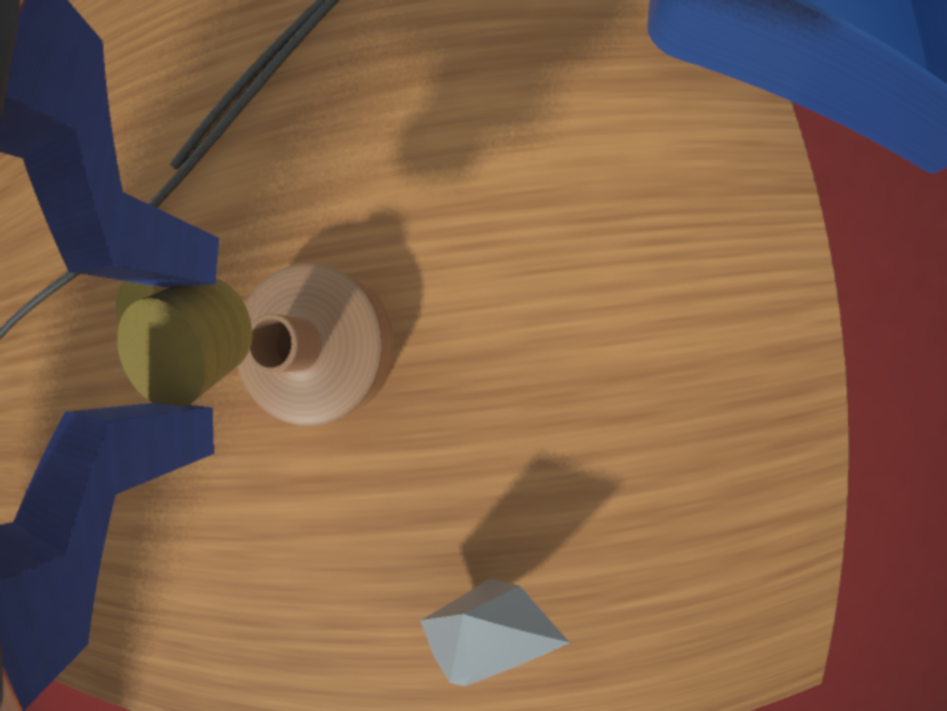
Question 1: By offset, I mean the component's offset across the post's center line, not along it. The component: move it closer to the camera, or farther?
Closer
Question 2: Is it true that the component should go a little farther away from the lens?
No
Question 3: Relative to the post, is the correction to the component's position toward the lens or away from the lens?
Toward the lens
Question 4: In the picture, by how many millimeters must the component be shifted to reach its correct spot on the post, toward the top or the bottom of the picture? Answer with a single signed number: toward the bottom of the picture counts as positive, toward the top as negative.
+3 mm
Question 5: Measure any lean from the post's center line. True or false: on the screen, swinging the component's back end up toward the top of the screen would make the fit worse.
False
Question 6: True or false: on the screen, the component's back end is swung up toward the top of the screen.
False
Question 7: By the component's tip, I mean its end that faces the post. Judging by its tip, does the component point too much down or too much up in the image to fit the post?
up
